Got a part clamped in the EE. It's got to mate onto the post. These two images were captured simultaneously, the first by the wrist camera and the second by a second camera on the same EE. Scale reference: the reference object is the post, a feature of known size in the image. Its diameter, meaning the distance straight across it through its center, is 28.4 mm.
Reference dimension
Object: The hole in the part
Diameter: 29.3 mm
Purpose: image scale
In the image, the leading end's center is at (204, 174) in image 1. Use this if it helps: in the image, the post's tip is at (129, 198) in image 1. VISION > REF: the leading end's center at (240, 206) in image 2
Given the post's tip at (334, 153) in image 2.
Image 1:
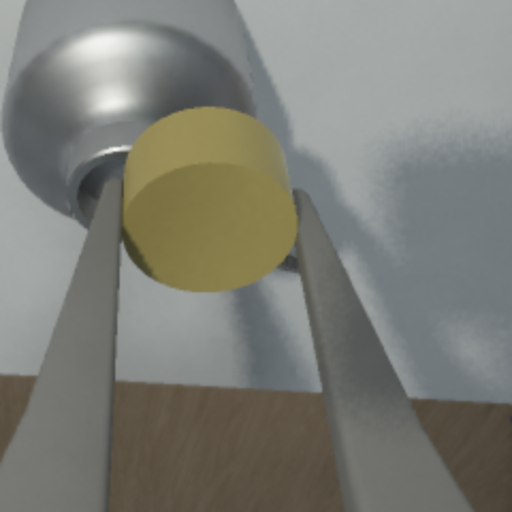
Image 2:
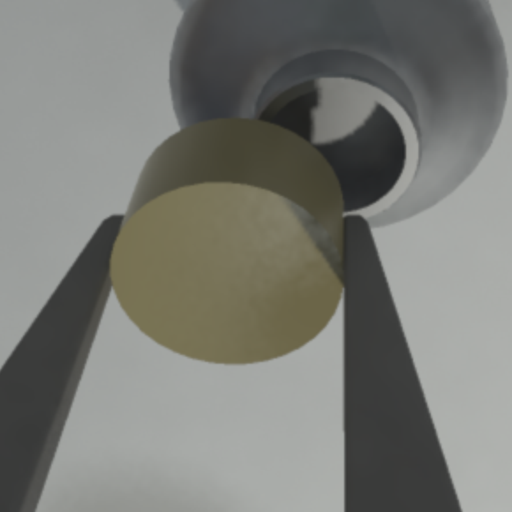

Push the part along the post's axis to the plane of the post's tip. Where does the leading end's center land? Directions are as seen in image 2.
(241, 200)
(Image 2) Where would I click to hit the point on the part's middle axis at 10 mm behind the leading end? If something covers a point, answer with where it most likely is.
(233, 244)
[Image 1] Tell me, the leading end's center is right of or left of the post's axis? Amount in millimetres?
right, 16.6 mm
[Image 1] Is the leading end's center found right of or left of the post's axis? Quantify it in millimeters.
right, 16.6 mm
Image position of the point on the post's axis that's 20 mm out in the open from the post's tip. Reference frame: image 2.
(330, 224)
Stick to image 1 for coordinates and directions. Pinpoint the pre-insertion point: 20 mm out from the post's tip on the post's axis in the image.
(128, 263)
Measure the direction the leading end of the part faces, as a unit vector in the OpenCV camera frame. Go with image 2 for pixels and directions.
[0.00, -0.48, 0.88]
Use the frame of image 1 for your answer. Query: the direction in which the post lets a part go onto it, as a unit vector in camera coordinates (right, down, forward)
[0.01, -0.72, 0.70]
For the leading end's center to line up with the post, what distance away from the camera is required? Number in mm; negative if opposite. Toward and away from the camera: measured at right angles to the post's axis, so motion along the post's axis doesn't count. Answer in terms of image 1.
7.4
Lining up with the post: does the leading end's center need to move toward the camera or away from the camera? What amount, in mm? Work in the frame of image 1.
away, 7.4 mm
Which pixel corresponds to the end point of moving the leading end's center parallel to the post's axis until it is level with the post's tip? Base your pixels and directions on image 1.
(203, 169)
